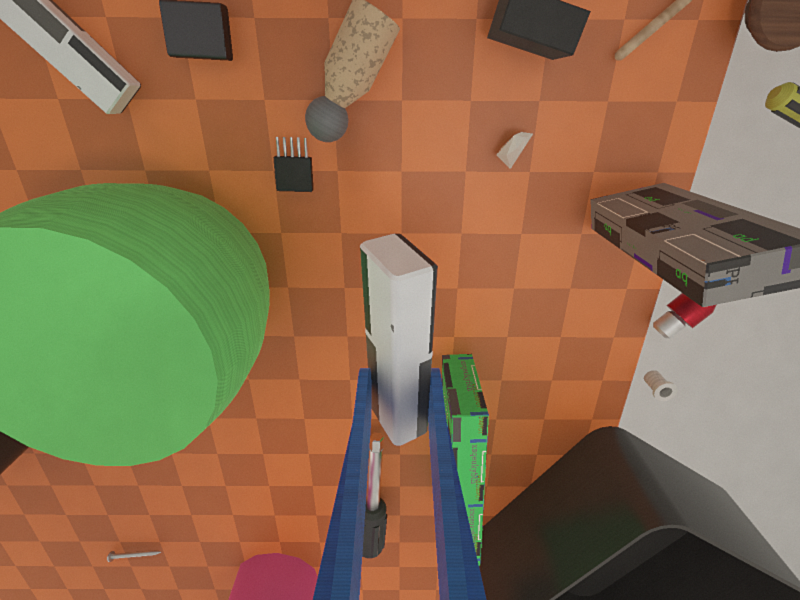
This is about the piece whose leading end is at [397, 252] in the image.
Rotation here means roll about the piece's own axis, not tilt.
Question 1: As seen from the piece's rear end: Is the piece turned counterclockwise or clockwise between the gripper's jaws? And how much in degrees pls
29 degrees clockwise

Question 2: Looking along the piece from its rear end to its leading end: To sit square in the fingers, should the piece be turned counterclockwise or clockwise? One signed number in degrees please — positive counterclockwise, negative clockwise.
29

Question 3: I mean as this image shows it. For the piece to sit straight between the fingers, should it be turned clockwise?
yes

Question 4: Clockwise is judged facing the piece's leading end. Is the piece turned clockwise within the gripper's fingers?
no
